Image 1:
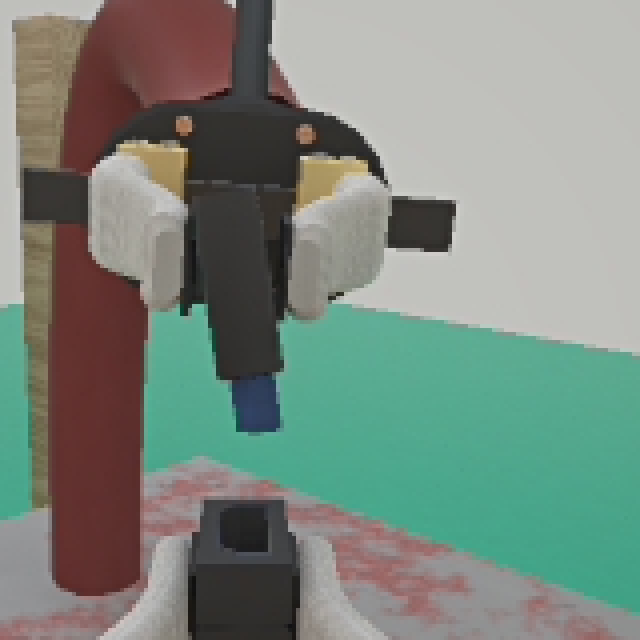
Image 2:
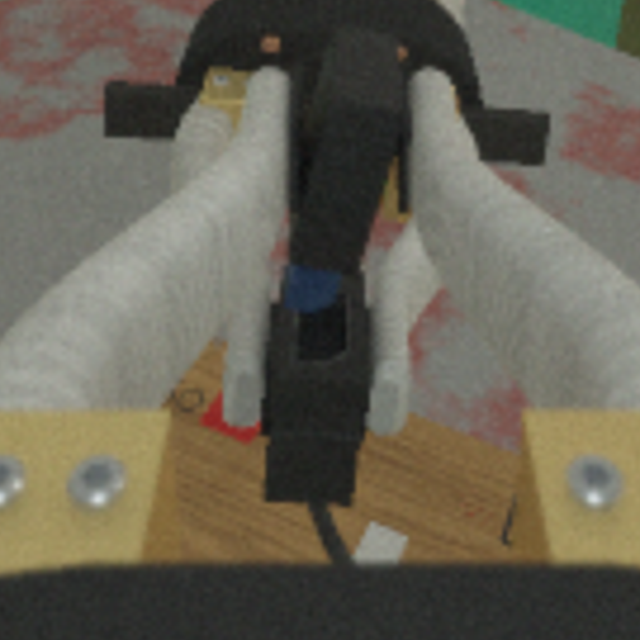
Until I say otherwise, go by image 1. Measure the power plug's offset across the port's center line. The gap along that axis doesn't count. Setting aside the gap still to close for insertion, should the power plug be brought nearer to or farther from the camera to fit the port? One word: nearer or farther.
nearer
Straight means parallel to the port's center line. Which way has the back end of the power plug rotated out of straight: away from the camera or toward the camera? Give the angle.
Away from the camera, 3.6°
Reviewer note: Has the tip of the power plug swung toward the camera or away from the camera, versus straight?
The tip has swung 3.6° toward the camera.
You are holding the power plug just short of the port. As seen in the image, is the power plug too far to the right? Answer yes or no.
Yes
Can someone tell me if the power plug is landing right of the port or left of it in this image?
It's landing right of it.
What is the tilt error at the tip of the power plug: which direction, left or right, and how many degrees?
Right, 8.6°
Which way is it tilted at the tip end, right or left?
right
